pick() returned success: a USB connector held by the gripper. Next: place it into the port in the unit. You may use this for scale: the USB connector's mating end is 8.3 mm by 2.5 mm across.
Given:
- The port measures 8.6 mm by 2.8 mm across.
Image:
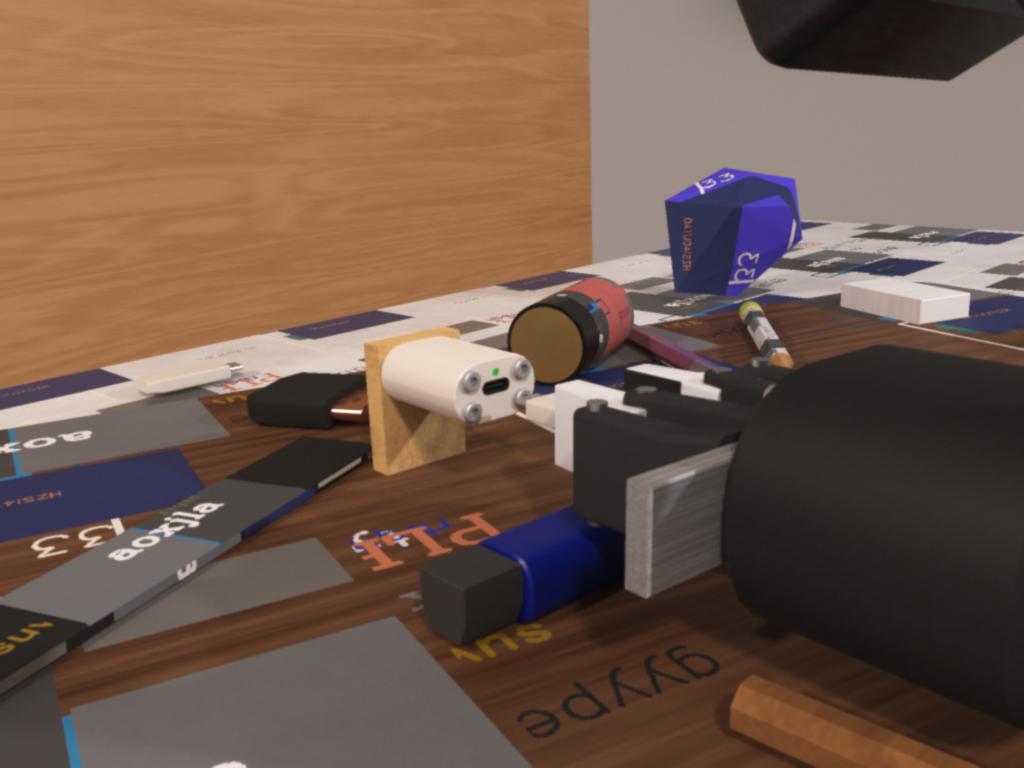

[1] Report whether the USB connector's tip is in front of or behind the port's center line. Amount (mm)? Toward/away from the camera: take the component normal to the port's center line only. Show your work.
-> Tip at (527, 399), port at (496, 386)
Gap along the axis ≈ 10.7 mm
Pushed straight in, it lands at (501, 392)
Its miss has a component of 7.3 px away from the viewer
Scale that way ≈ 2.71 px/mm
Offset = 7.3 / 2.71 = 2.7 mm
Answer: behind, 2.7 mm
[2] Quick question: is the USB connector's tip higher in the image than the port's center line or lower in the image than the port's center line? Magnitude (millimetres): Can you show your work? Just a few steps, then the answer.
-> Tip at (527, 399), port at (496, 386)
Gap along the axis ≈ 10.7 mm
Pushed straight in, it lands at (501, 392)
Its miss has a component of 4.1 px toward the bottom of the picture
Scale that way ≈ 3.63 px/mm
Offset = 4.1 / 3.63 = 1.1 mm
Answer: lower, 1.1 mm
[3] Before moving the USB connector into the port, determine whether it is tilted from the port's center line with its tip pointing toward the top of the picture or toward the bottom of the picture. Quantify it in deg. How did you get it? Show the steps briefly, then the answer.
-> Tip at (527, 399)
10 mm back along its center line: (552, 407)
If it were straight, that would be at (552, 407)
The difference has a component of 0.0 px toward the top of the picture
At about 3.83 px/mm, that's 0.0 / 3.83 = 0.0 mm
Its rear end leans asin(0.0 / 10) = 0° that way
Answer: 0°
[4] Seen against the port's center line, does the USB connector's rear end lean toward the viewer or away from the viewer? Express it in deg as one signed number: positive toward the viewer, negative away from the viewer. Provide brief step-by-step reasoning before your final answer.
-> Tip at (527, 399)
10 mm back along its center line: (552, 407)
If it were straight, that would be at (552, 407)
The difference has a component of 0.0 px toward the viewer
At about 2.71 px/mm, that's 0.0 / 2.71 = 0.0 mm
Its rear end leans asin(0.0 / 10) = 0° that way
Answer: 0
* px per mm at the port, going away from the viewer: 2.7
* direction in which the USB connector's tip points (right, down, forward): [-0.65, -0.18, 0.74]
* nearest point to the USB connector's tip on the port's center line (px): (521, 393)
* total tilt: 0°
